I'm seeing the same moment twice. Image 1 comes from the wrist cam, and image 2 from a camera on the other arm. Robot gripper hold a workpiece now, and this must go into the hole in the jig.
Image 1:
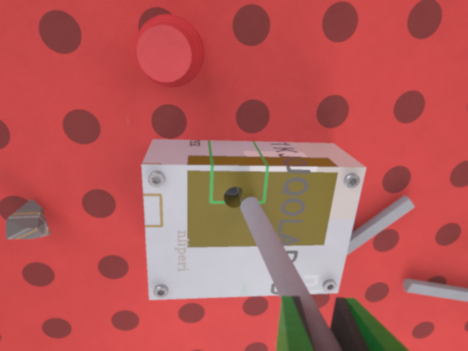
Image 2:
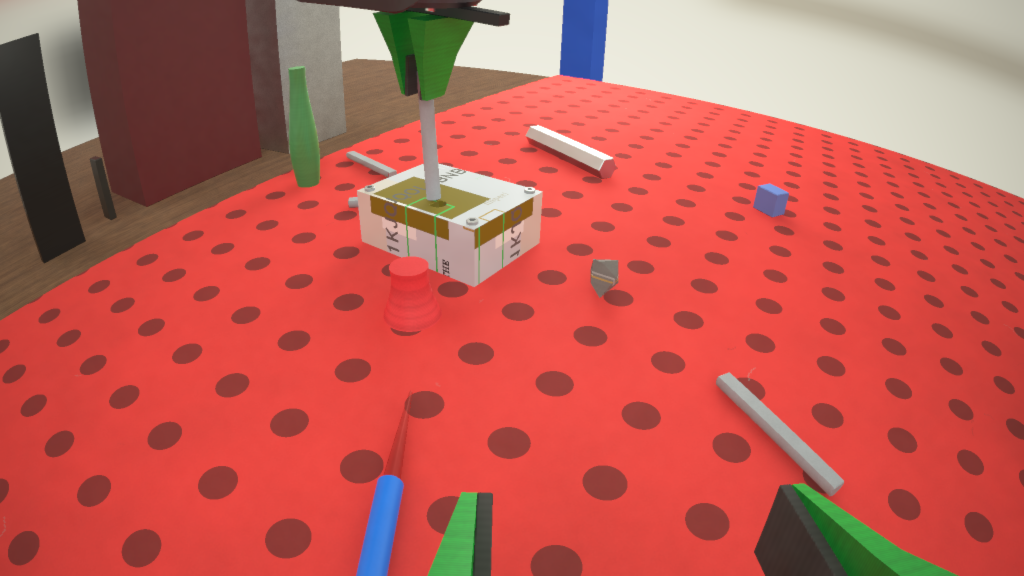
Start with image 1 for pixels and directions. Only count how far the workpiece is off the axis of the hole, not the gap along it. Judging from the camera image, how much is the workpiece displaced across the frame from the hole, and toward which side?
5 mm toward the right
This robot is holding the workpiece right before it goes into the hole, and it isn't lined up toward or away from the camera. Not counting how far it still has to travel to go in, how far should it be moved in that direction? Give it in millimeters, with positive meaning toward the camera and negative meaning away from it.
+5 mm
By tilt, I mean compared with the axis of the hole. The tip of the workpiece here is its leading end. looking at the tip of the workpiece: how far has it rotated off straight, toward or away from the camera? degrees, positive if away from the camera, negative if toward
-3.8°
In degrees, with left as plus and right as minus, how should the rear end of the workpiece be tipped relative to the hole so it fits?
+4.9°
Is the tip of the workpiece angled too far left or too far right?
Too far left
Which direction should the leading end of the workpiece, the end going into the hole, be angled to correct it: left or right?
right
